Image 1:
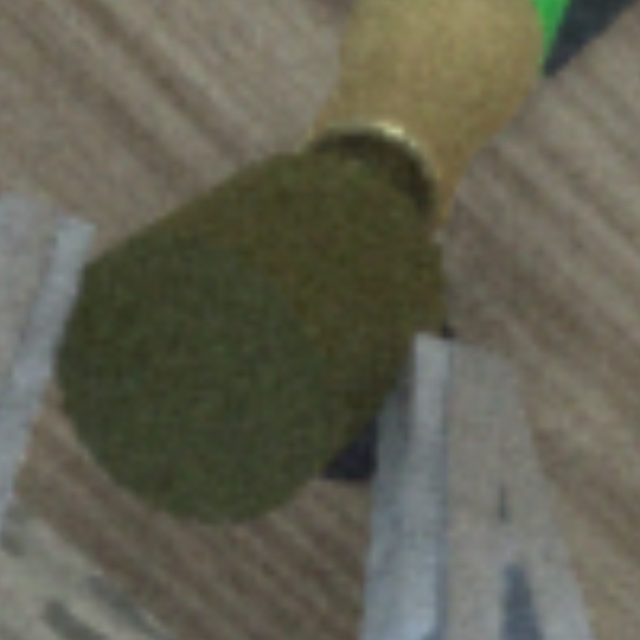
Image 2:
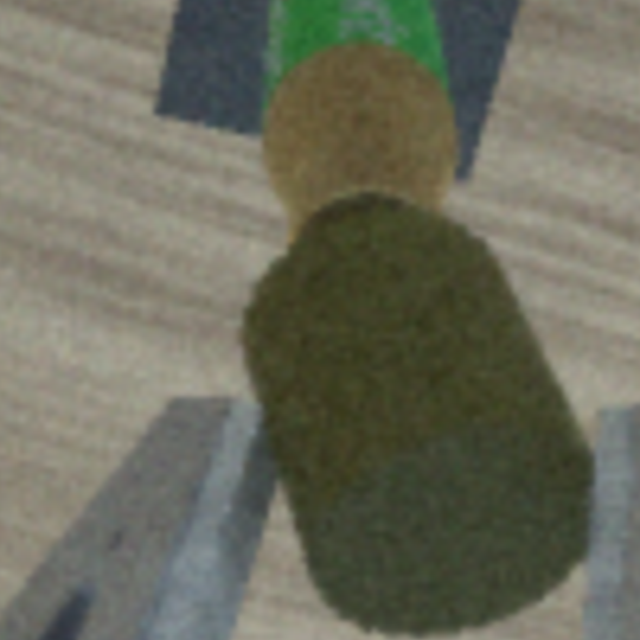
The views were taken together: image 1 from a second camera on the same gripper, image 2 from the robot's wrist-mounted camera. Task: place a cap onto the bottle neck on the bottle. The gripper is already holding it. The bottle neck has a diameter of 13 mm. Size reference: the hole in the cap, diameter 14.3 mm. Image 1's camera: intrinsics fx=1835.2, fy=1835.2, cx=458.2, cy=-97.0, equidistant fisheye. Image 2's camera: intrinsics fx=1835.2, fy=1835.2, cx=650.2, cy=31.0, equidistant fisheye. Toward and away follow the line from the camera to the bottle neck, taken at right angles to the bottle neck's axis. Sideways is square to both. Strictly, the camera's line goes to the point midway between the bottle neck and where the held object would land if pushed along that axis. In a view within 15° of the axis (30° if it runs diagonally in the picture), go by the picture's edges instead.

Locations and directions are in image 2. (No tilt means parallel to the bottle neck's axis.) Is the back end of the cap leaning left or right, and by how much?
Right, 11°
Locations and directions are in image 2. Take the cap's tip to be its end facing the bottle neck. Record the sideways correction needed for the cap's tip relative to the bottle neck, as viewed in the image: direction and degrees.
Right, 11°
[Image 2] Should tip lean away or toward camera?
away
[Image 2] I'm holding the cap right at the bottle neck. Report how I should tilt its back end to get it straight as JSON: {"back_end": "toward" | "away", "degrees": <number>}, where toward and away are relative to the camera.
{"back_end": "toward", "degrees": 13}
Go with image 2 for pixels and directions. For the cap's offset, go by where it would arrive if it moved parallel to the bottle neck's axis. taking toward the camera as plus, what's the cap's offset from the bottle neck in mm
+1.1 mm
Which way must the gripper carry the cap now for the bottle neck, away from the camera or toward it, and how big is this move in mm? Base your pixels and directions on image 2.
Away from the camera, 1.1 mm.
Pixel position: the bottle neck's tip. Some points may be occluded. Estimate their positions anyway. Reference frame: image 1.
[367, 191]
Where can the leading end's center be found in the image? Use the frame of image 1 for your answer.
[321, 278]
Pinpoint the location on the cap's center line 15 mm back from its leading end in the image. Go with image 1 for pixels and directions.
[235, 346]
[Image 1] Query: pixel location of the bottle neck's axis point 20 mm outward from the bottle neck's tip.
[287, 343]
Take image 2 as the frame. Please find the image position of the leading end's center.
[374, 318]
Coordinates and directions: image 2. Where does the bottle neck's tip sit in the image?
[369, 264]
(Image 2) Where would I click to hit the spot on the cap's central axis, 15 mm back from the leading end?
[430, 460]
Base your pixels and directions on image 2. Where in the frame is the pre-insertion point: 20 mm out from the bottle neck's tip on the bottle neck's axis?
[380, 395]
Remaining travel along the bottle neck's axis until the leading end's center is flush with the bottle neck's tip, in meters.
0.0108 m
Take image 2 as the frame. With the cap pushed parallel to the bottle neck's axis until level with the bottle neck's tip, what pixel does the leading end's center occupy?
[369, 252]
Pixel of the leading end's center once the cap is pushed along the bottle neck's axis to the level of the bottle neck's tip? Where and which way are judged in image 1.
[362, 200]
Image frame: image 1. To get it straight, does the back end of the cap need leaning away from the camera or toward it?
Away from the camera
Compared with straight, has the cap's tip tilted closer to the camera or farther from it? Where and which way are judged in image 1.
Farther from the camera.
